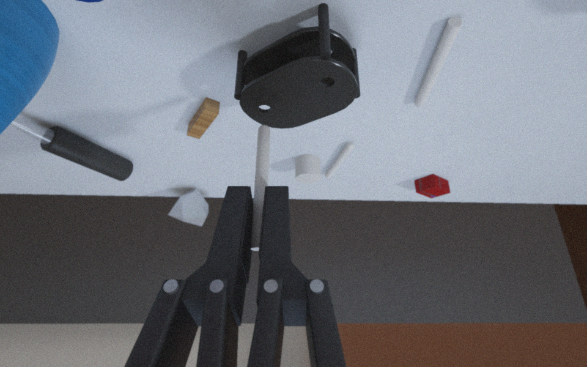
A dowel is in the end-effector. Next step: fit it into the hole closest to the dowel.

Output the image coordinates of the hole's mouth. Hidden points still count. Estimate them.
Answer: [264, 109]
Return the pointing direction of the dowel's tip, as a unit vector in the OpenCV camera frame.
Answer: [0.00, -0.91, 0.41]
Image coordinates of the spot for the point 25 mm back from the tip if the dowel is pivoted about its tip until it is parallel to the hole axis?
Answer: [262, 169]
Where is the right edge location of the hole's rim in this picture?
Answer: [271, 109]
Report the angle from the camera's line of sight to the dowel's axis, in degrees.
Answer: 55
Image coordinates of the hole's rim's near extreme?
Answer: [264, 105]
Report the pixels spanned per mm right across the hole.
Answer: 1.9
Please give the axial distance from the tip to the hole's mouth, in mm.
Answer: 9.3
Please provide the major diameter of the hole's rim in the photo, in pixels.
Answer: 13
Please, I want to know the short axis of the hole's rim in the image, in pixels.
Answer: 8
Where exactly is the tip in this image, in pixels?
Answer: [264, 125]
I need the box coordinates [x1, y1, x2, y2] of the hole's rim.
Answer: [258, 105, 271, 112]
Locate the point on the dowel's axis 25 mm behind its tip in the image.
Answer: [262, 168]
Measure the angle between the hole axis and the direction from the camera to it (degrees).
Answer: 55
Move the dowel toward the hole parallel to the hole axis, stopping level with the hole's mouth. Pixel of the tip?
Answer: [265, 111]
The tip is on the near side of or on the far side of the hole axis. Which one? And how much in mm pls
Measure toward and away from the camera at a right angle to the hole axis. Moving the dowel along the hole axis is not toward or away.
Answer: 1.8 mm to the far side
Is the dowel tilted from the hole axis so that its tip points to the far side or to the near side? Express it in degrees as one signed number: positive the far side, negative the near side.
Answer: 3
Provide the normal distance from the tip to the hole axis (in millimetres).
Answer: 1.8
